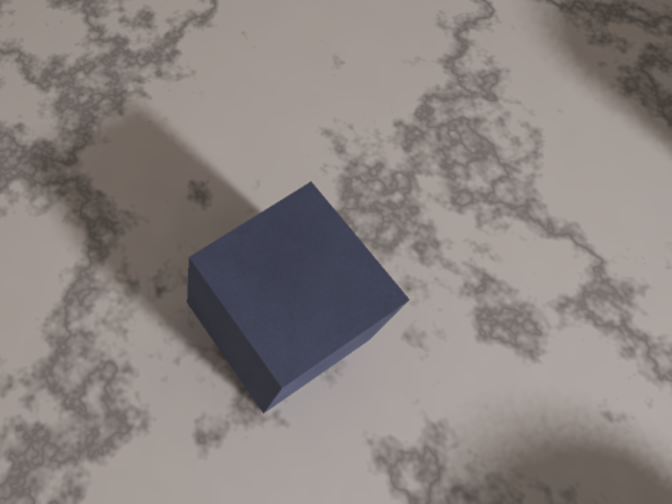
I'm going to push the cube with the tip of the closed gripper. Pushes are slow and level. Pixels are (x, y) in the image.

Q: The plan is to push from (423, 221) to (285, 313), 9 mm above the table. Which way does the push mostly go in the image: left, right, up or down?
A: left

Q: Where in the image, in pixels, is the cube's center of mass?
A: (286, 301)

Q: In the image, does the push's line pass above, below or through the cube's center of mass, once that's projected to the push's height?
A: Through it

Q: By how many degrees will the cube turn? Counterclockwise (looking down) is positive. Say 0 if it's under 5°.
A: 0
